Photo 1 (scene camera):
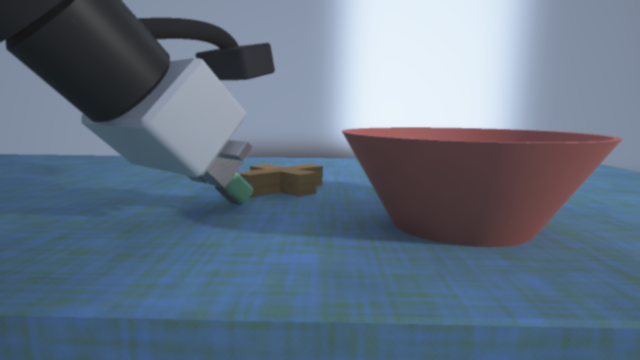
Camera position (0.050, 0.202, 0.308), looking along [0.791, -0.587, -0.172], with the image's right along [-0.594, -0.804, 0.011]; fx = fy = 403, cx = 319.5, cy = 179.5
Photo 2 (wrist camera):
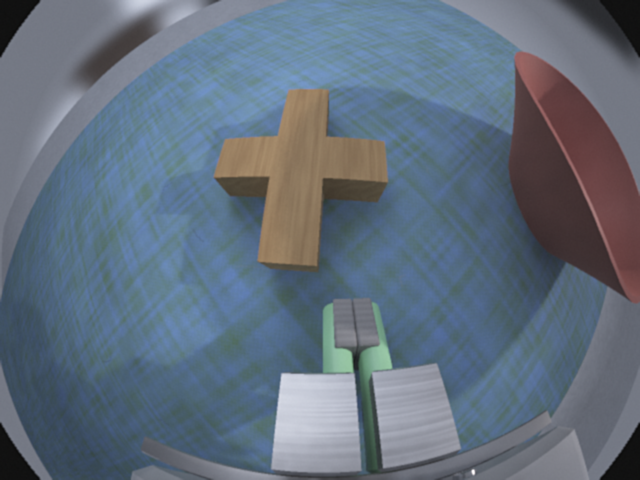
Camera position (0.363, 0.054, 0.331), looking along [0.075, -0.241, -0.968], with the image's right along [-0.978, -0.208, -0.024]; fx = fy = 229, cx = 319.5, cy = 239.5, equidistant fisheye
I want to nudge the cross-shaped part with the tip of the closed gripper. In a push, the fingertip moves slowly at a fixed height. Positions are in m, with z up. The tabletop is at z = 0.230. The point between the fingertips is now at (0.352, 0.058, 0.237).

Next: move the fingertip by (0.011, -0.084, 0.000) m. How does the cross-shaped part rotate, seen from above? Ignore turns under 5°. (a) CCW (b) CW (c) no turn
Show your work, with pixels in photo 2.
The push goes from (350, 314) to (357, 139).
In photo 2, it goes mostly up.
The center of mass is at (301, 167).
The push's line passes right of the center of mass.
Pushing up, right of the center of mass, turns it counterclockwise.
Answer: a
